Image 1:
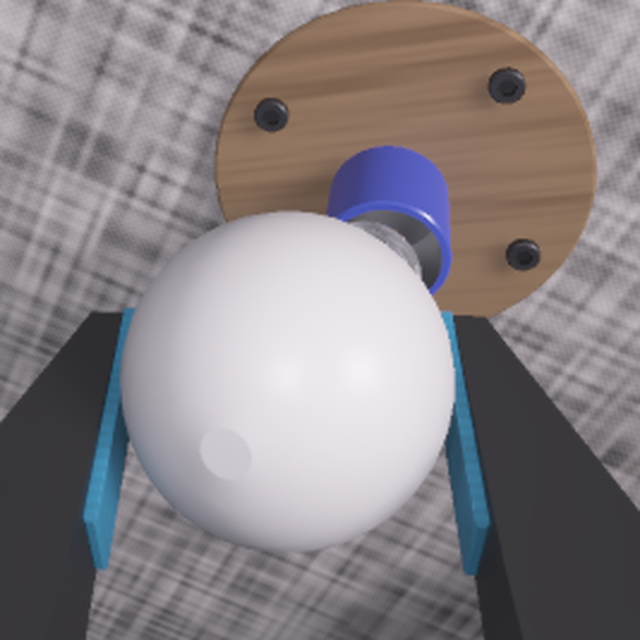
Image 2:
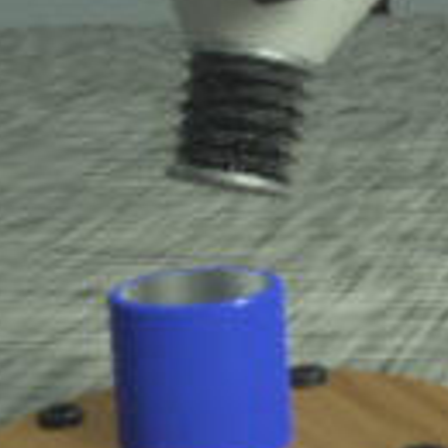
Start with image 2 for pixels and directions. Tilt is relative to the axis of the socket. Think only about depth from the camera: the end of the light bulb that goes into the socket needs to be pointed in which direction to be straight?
Away from the camera
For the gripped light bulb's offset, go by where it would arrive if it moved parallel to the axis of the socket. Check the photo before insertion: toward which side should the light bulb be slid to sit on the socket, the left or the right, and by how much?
The left, 4.8 mm
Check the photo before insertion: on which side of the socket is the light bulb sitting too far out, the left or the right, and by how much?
The right, 4.8 mm
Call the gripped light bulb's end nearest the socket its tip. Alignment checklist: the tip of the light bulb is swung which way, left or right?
left
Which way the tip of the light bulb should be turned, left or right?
It should be turned to the right.
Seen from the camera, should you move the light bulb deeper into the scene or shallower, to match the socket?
Shallower
